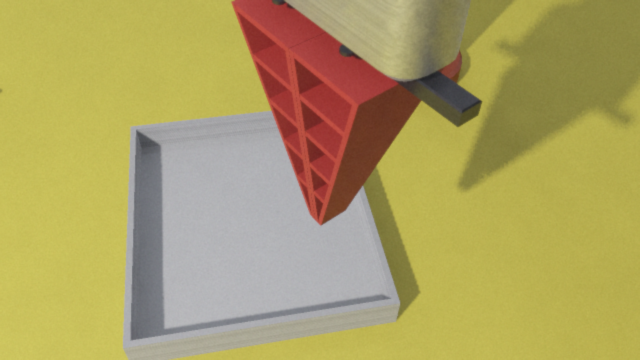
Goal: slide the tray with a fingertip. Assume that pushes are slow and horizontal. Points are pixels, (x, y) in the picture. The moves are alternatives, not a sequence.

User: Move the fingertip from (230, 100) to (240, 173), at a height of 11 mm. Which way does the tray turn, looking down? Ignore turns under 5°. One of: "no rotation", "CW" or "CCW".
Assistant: no rotation

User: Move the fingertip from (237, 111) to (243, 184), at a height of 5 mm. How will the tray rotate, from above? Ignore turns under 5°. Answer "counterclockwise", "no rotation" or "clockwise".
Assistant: no rotation

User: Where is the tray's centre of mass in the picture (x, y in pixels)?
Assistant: (250, 219)

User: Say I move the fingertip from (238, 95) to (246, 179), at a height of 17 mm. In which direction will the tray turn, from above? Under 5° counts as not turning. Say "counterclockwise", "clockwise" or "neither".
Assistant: neither

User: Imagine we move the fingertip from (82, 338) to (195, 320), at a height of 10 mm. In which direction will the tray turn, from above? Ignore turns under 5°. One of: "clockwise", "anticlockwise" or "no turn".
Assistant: anticlockwise

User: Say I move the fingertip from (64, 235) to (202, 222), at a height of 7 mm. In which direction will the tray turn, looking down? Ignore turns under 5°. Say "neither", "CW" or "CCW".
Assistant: neither

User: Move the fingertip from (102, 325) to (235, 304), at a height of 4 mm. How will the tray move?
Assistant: It slides, and turns counterclockwise by about 25° (seen from above).

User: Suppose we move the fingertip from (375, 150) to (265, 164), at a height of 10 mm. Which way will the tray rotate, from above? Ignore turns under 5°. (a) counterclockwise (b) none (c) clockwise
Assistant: a

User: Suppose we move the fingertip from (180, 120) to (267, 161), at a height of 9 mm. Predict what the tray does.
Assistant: It slides, and turns clockwise by about 15° (seen from above).

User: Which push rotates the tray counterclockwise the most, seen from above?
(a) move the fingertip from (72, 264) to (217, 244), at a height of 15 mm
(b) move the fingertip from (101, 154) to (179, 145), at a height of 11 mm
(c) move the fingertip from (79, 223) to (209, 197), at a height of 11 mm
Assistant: (a)
